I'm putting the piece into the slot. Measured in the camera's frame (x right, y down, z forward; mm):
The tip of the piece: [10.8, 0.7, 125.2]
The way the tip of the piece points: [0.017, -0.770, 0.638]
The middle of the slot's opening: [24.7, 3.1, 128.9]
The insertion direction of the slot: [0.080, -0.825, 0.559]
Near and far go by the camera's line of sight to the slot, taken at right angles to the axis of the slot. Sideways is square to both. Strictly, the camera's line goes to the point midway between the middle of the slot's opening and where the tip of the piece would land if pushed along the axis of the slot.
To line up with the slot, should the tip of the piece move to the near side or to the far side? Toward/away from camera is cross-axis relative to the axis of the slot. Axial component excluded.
far side
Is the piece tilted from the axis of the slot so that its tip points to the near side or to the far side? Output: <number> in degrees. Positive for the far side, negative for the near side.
5
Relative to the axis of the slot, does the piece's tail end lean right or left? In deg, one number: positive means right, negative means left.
4
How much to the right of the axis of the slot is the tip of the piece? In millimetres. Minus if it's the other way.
-13.3
